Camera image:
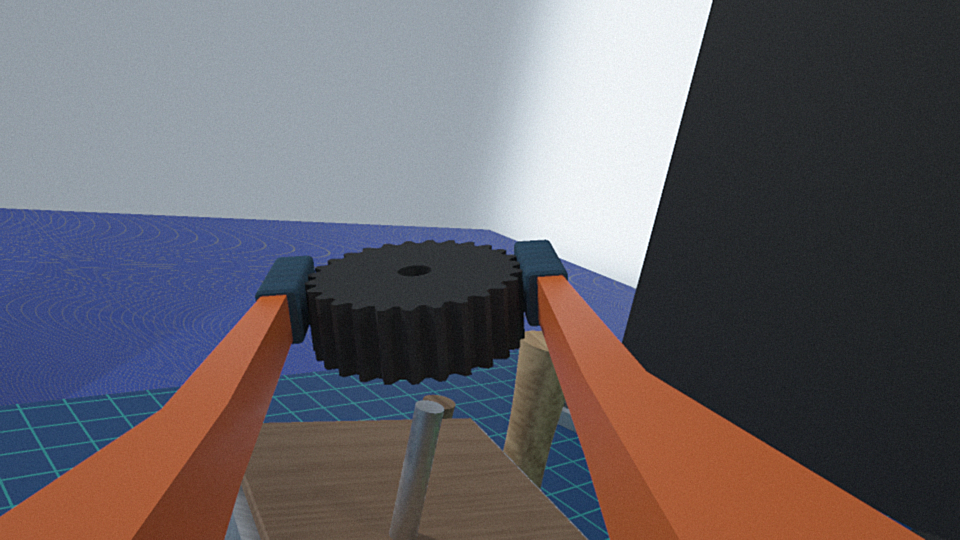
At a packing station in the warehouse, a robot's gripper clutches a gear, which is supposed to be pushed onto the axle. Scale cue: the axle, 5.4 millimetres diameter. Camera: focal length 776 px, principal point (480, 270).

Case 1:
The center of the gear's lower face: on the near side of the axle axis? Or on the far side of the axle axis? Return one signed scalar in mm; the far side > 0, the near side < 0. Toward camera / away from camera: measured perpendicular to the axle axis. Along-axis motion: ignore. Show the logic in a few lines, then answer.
Leading end at (420, 336), axle at (429, 406)
Gap along the axis ≈ 11.7 mm
Pushed straight on, it lands at (408, 394)
Its miss has a component of 8.2 px to the far side
Scale that way ≈ 2.12 px/mm
Offset = 8.2 / 2.12 = 3.9 mm
So: 3.9
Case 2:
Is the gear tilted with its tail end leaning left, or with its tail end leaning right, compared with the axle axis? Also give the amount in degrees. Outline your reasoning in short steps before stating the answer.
Leading end at (420, 336)
10 mm back along its center line: (415, 286)
If it were straight, that would be at (430, 285)
The difference has a component of 13.9 px left
At about 5.47 px/mm, that's 13.9 / 5.47 = 2.5 mm
Its tail end leans asin(2.5 / 10) = 14° that way, so its leading end points right
So: 14 degrees left
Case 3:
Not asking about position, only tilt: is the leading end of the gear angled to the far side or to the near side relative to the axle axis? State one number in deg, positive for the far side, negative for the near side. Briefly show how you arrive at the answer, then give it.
Leading end at (420, 336)
10 mm back along its center line: (415, 286)
If it were straight, that would be at (430, 285)
The difference has a component of 1.4 px to the near side
At about 1.41 px/mm, that's 1.4 / 1.41 = 1.0 mm
Its tail end leans asin(1.0 / 10) = 6° that way, so its leading end points to the far side
So: 6
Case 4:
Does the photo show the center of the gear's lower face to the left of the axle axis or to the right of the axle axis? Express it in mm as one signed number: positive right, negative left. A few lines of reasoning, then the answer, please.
Leading end at (420, 336), axle at (429, 406)
Gap along the axis ≈ 11.7 mm
Pushed straight on, it lands at (408, 394)
Its miss has a component of 23.6 px left
Scale that way ≈ 5.33 px/mm
Offset = 23.6 / 5.33 = 4.4 mm
So: -4.4
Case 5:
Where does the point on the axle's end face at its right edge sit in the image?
(444, 409)
